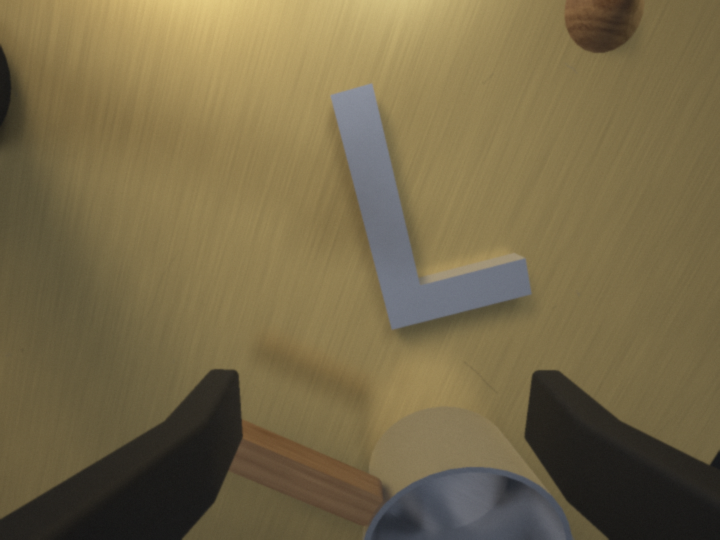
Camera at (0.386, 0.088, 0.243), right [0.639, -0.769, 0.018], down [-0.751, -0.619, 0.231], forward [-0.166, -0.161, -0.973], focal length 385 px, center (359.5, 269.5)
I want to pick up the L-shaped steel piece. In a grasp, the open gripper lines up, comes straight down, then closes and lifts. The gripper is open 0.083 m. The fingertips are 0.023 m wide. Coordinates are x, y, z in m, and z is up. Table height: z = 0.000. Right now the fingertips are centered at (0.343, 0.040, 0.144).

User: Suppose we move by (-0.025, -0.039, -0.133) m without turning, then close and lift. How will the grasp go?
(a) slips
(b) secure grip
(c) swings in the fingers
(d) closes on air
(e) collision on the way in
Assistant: d

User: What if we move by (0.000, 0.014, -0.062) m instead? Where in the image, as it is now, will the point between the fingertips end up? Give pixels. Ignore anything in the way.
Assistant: (349, 307)

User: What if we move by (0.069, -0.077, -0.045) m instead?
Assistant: (631, 330)

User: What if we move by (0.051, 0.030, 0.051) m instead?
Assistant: (499, 227)

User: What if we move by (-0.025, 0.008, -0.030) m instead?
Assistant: (320, 393)
